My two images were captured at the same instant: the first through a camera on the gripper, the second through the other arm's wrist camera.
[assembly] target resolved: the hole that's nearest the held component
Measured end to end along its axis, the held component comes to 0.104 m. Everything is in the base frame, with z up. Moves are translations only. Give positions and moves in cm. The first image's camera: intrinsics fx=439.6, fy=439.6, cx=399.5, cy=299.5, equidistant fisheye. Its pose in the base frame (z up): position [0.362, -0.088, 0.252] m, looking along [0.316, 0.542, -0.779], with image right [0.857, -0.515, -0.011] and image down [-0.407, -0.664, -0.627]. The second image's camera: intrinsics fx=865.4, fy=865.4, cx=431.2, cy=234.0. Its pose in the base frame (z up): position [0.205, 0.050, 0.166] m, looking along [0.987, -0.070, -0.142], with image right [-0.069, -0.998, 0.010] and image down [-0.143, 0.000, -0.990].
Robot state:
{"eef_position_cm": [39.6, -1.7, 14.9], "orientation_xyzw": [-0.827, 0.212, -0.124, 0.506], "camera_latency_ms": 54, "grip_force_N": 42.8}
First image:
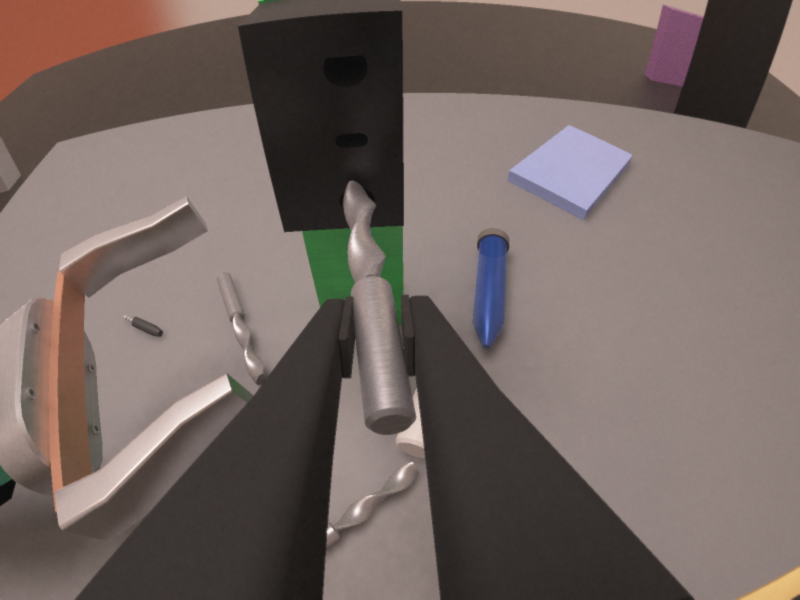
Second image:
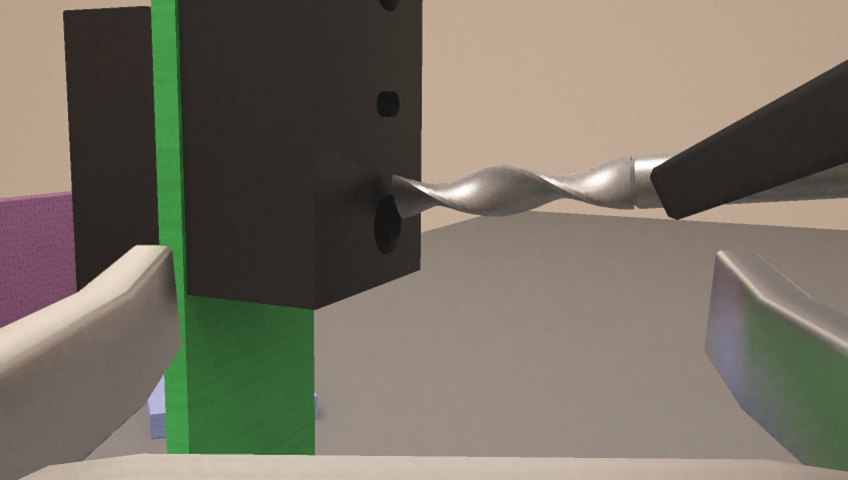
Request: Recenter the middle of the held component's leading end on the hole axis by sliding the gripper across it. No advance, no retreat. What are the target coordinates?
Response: [39.5, -1.7, 14.2]
